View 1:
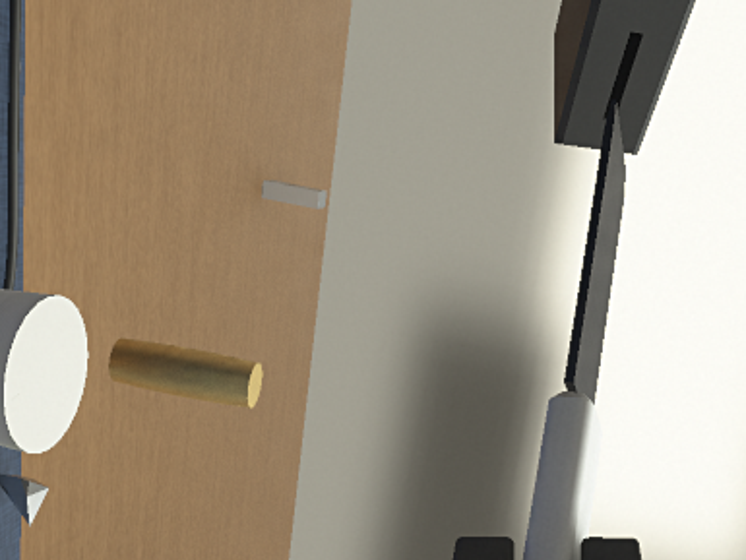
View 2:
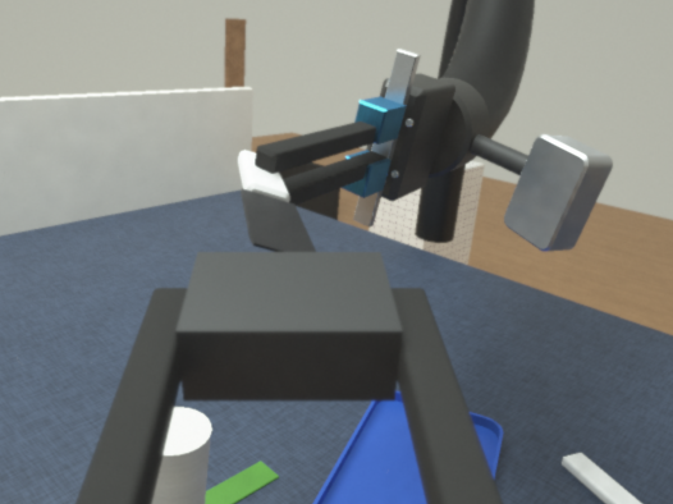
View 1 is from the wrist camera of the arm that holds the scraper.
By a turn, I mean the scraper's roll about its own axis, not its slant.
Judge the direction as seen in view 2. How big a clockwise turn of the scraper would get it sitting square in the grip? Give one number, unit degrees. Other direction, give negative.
-10.0

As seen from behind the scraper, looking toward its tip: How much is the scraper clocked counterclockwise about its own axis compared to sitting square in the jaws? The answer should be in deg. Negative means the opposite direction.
10.0
